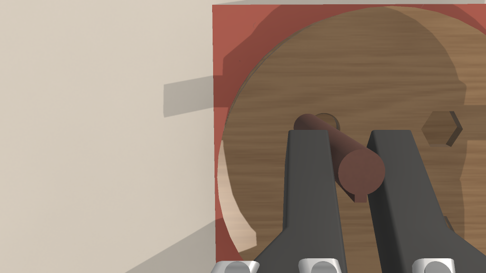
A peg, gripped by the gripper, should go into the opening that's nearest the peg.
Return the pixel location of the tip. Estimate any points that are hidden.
[307, 127]
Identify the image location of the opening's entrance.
[323, 129]
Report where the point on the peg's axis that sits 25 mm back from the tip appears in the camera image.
[321, 138]
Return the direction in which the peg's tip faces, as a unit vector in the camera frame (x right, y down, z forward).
[-0.03, -0.15, 0.99]
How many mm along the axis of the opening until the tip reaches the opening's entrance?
Hard to tell from nearly end-on: probably 0 to 18 mm. A side view would settle it.
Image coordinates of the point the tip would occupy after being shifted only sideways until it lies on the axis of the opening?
[326, 132]
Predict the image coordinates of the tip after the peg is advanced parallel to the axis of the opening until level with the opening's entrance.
[305, 124]
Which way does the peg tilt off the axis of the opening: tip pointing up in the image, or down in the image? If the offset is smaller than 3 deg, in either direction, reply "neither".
neither
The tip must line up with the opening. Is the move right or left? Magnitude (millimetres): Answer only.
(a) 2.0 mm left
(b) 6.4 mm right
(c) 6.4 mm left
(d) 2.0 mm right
b
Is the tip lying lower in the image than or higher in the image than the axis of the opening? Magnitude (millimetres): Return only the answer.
1.7 mm higher
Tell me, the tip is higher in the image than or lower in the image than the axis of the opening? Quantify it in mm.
1.7 mm higher
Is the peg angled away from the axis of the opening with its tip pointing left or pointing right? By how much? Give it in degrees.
1.6 deg left
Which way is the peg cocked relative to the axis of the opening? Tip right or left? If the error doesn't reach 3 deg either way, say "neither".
neither
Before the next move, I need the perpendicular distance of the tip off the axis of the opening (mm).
6.7
